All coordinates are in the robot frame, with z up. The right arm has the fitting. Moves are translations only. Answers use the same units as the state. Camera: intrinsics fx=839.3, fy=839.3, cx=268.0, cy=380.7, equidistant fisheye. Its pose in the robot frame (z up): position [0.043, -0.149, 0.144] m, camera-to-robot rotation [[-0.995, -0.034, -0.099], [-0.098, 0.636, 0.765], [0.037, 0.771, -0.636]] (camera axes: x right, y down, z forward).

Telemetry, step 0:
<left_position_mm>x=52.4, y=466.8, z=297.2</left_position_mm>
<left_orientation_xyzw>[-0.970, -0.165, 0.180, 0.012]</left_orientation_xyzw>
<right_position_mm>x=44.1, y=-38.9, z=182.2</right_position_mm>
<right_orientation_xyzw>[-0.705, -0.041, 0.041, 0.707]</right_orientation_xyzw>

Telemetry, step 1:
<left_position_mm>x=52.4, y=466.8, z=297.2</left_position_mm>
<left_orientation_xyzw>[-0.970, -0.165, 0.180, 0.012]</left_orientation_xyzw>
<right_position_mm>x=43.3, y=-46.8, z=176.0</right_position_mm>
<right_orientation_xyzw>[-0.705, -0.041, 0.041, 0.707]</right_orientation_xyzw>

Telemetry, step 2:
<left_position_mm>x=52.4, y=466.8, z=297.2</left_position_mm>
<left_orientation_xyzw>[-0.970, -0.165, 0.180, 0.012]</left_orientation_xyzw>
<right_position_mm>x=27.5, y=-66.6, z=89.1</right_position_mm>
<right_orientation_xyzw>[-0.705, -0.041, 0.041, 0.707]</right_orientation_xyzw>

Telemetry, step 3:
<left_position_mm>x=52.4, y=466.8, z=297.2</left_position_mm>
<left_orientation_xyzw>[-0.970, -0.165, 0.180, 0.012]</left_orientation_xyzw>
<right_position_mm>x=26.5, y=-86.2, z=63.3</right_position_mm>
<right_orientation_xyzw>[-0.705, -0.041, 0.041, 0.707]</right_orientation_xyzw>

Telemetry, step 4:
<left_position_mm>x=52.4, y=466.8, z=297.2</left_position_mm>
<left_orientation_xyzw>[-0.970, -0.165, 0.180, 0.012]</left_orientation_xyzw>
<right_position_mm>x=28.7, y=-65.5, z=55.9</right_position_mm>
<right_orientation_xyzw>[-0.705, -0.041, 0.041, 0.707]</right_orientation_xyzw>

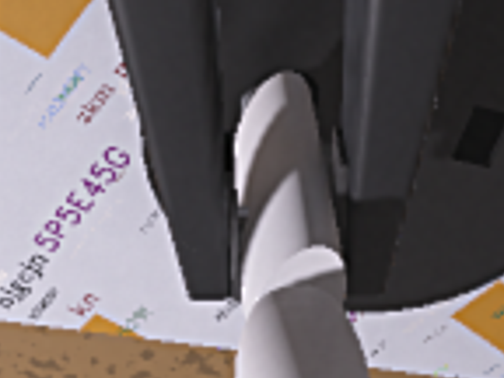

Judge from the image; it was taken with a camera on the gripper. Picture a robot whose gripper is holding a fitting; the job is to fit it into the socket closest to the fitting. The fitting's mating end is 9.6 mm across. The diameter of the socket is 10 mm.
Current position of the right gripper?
x=28.7, y=-65.5, z=55.9
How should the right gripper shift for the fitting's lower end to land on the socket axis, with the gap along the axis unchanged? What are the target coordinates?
x=24.8, y=-66.4, z=55.9
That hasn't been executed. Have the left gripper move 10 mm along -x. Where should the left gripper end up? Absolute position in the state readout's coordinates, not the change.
x=42.4, y=466.8, z=297.2
